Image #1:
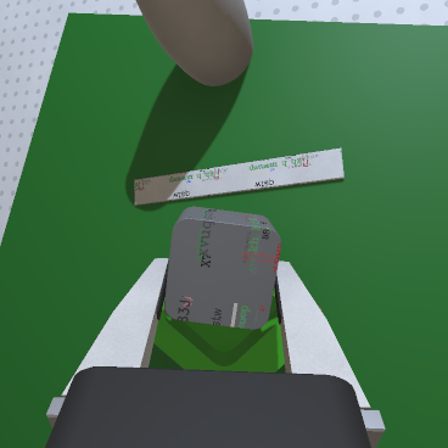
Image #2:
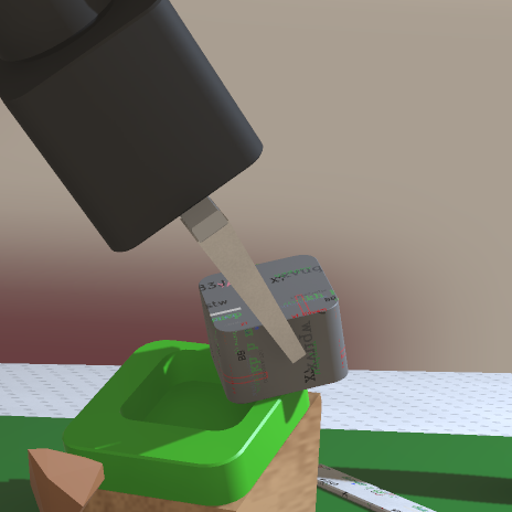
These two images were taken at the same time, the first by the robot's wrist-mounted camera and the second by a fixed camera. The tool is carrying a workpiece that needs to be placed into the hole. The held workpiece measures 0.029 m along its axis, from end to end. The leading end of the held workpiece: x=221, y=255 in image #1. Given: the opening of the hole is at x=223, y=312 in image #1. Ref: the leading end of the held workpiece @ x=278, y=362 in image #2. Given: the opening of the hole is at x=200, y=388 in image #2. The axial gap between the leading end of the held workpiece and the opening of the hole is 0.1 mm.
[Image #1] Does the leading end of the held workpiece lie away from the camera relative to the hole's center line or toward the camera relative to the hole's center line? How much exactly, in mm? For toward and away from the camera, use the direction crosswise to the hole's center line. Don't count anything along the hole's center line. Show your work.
Image #1: leading end at x=221, y=255, hole at x=223, y=312
Image #2: leading end at x=278, y=362, hole at x=200, y=388
Let g be the gap along the axis, d the offset away from image #1's camera, and s the offset to the right in image #1
s ≈ -0.6 mm
In image #1 it looks -27.0 mm out along the axis: 0.43 g + 0.9 d = -27.0
In image #2 it looks 3.9 mm out along the axis: 0.85 g - 0.12 d - 0.51 s = 3.9
Solving: g = 0.0 mm, d = -30.0 mm
=> 30.0 mm toward

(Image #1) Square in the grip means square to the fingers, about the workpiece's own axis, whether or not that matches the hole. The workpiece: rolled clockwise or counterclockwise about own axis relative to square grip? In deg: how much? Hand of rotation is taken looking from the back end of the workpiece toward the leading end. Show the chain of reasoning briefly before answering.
Across its leading end, its midline runs from x=176, y=249 to x=266, y=260
Square in the fingers, that would run from x=176, y=254 to x=266, y=255
So it's rolled about 7° clockwise
=> 7 degrees clockwise

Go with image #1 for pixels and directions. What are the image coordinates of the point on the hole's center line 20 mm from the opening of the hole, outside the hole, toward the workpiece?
x=223, y=331

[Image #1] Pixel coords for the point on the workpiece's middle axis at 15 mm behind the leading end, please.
x=221, y=264

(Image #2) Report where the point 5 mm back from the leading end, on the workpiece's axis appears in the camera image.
x=276, y=350

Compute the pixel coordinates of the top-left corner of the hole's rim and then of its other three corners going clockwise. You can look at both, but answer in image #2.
x=172, y=347, x=287, y=360, x=232, y=433, x=111, y=417

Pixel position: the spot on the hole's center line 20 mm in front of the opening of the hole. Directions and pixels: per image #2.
x=191, y=340

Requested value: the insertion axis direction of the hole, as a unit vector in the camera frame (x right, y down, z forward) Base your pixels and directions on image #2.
[0.14, 0.88, 0.45]

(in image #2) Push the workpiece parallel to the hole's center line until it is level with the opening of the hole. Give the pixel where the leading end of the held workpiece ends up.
x=278, y=362

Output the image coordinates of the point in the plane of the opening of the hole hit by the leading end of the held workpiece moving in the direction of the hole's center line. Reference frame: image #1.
x=221, y=255

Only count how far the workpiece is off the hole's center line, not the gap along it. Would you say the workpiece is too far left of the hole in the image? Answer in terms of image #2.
No
